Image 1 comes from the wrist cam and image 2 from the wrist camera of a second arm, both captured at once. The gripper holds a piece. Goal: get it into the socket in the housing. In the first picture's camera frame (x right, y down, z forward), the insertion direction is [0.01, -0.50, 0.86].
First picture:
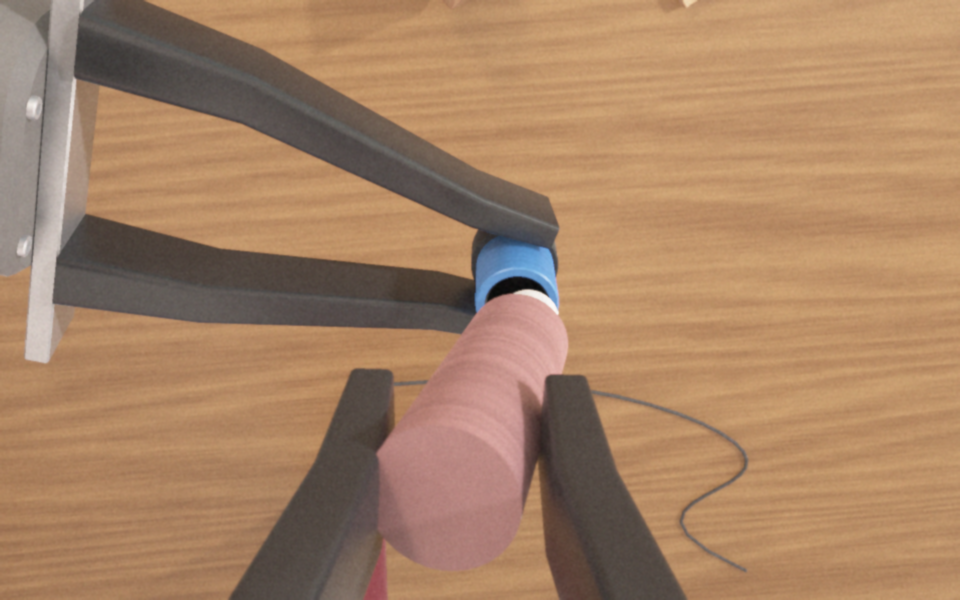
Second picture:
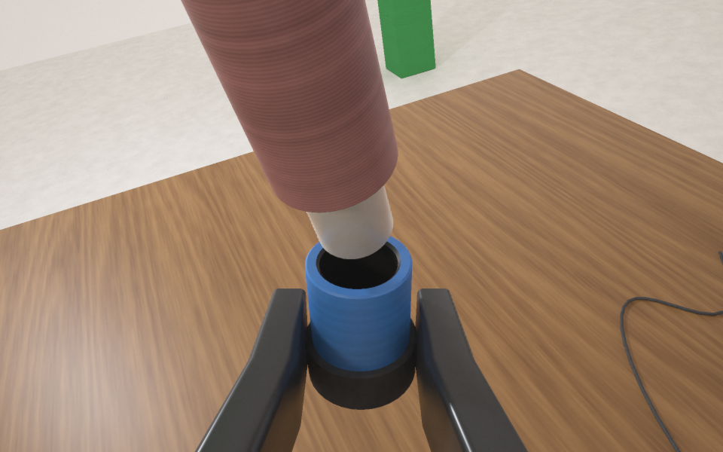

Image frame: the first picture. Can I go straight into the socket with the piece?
No. Swing the piece's back end 9° right and 16° away from the camera, pivoting on its leading end. Shift the piece 2.7 mm left and 0.9 mm towards the camera. Then guide it straight in.
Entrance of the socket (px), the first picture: [517, 304]
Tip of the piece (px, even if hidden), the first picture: [529, 318]
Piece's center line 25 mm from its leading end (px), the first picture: [513, 350]
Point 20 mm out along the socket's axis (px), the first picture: [520, 349]
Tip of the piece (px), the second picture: [356, 229]
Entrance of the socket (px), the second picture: [358, 260]
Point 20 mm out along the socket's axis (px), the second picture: [355, 172]
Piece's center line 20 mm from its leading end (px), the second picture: [331, 156]
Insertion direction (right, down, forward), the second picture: [0.02, 0.80, 0.59]
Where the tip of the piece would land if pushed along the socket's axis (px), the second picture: [356, 251]
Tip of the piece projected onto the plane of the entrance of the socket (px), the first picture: [528, 307]
